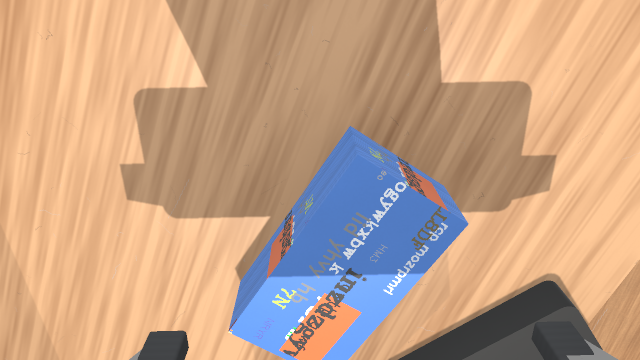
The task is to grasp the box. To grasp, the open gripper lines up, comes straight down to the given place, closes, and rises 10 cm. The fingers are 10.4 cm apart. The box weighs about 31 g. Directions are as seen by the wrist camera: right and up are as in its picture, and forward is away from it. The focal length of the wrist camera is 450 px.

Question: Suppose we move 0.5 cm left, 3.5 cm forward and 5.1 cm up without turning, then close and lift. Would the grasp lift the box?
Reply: No

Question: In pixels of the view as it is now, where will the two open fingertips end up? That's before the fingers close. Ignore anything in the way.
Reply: (201, 171) and (475, 165)

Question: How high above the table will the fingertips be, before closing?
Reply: 0.7 cm

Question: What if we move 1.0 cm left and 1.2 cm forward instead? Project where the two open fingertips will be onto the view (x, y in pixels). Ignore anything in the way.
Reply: (169, 325) and (485, 318)

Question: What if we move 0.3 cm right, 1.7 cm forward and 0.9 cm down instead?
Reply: (212, 347) and (517, 339)

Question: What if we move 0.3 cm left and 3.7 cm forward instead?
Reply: (209, 304) and (480, 298)

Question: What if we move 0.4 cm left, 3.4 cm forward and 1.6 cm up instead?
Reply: (204, 265) and (480, 259)

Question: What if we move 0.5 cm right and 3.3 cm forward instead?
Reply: (228, 308) and (505, 301)
